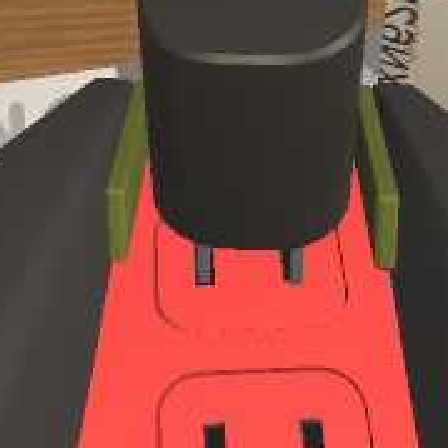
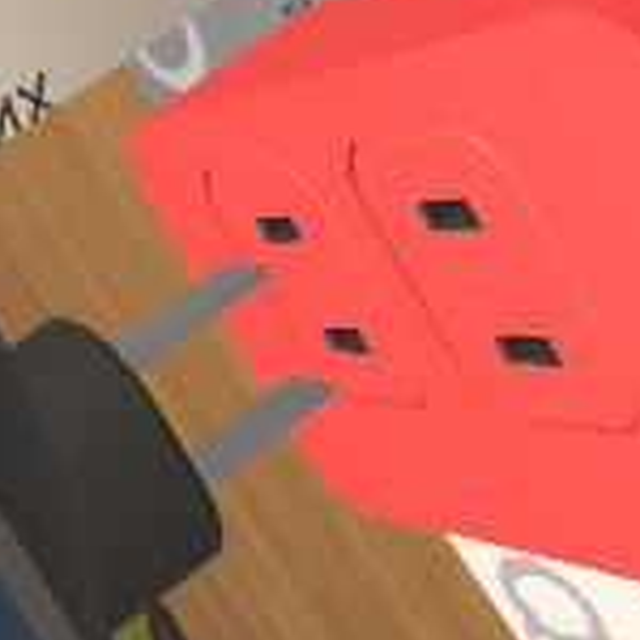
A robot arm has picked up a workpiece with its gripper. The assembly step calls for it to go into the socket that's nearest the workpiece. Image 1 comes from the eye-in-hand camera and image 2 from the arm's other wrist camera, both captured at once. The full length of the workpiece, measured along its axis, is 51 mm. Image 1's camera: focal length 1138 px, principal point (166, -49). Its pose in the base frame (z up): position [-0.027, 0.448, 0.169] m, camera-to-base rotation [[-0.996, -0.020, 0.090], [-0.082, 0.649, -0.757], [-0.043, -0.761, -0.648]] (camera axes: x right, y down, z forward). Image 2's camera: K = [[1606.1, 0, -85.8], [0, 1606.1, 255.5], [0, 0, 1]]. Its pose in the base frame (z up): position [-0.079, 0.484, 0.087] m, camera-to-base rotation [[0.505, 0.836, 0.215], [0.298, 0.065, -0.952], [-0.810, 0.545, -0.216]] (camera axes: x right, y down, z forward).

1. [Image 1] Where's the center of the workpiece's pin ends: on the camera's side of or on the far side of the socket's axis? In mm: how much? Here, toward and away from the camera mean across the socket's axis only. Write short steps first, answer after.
Image 1: tip at (250, 266), socket at (247, 261)
Image 2: tip at (284, 325), socket at (311, 285)
Let g be the gap along the axis, d the offset away from image 1's camera, and s the offset to the right in image 1
s ≈ 0.4 mm
In image 1 it looks -0.7 mm out along the axis: 0.56 g + 0.83 d = -0.7
In image 2 it looks 4.1 mm out along the axis: 0.92 g + 0.37 d - 0.14 s = 4.1
Solving: g = 6.7 mm, d = -5.3 mm
=> camera's side, 5.3 mm
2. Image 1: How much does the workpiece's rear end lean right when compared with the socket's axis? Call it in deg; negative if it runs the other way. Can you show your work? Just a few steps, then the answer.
Tip at (250, 266)
30 mm back along its center line: (250, 123)
If it were straight, that would be at (251, 124)
The difference has a component of 0.6 px left
At about 8.12 px/mm, that's 0.6 / 8.12 = 0.1 mm
Its rear end leans asin(0.1 / 30) = 0° that way
=> 0
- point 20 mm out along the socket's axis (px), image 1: (247, 175)
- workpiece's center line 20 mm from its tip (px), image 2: (113, 450)
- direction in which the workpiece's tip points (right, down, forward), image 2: [0.81, -0.55, 0.21]
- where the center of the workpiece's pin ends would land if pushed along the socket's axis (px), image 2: (339, 285)
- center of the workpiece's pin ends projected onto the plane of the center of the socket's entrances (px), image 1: (250, 292)
